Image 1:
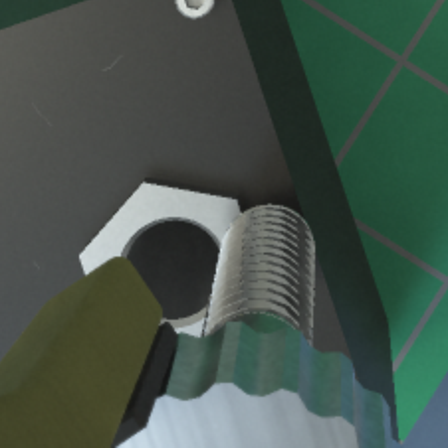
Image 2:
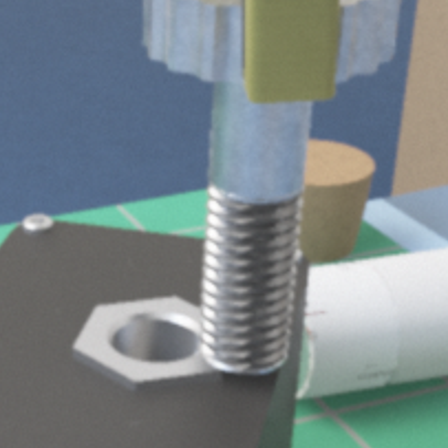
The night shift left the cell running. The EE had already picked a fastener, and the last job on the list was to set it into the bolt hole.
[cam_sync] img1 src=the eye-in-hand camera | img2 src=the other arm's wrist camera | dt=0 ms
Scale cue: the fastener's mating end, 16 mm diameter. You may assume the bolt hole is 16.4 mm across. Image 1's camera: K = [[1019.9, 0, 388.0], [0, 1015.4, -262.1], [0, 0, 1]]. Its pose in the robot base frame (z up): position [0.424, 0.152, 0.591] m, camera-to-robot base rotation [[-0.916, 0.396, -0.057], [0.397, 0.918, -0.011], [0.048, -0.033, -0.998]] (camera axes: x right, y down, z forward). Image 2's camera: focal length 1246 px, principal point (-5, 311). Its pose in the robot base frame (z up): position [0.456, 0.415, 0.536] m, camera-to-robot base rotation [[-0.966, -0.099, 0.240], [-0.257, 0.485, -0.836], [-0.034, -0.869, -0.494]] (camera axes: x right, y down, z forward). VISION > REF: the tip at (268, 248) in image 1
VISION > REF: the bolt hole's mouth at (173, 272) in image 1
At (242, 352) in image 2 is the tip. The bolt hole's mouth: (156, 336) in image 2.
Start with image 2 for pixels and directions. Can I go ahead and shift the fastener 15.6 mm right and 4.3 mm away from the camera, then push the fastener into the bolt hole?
No. That move goes the wrong way. Shift the fastener 15.6 mm left and 4.3 mm away from the camera. Then guide it straight in.
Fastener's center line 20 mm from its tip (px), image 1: (260, 313)
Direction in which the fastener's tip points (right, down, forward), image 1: [-0.06, 0.02, 1.00]
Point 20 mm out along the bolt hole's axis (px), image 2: (159, 239)
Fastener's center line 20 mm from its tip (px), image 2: (250, 254)
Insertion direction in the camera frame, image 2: [0.03, 0.87, 0.49]
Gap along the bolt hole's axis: 0.3 mm
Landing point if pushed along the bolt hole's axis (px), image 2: (242, 353)
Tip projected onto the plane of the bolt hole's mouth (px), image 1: (268, 247)
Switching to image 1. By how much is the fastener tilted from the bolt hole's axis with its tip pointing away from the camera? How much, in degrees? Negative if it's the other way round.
-1
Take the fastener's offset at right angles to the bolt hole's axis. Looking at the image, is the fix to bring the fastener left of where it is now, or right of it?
The fix is to bring it left.
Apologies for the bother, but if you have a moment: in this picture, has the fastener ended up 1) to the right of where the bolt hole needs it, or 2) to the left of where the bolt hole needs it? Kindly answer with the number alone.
1
